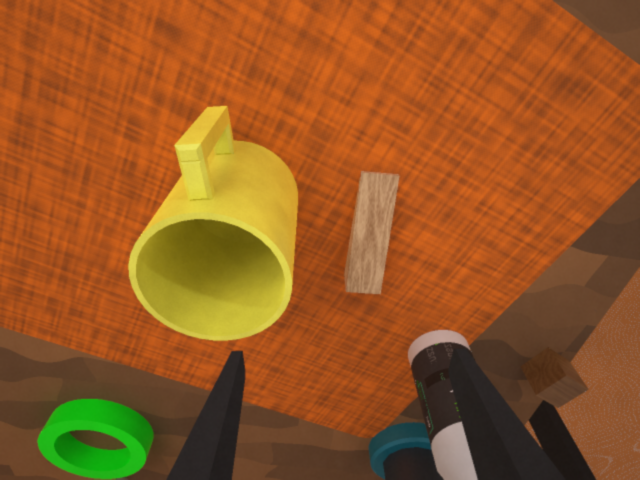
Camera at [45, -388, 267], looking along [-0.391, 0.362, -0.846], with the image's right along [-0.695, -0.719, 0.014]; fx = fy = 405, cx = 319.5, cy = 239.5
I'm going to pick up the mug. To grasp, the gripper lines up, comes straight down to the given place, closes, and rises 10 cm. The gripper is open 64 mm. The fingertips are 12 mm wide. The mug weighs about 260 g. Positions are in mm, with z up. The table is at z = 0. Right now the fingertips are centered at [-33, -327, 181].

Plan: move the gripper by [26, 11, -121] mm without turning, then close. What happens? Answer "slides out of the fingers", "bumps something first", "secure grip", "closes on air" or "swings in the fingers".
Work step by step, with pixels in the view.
Open fingertips: [227, 173] and [344, 173]
Their height above the table: 60 mm
Way in: a finger hits the mug at [212, 218].
Answer: bumps something first
